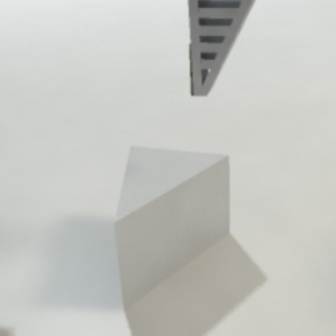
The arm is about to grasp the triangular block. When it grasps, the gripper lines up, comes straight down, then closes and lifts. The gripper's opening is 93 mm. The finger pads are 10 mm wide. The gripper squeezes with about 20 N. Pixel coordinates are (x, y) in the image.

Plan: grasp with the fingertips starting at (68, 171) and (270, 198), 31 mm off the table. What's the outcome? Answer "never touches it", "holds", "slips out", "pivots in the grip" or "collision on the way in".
holds
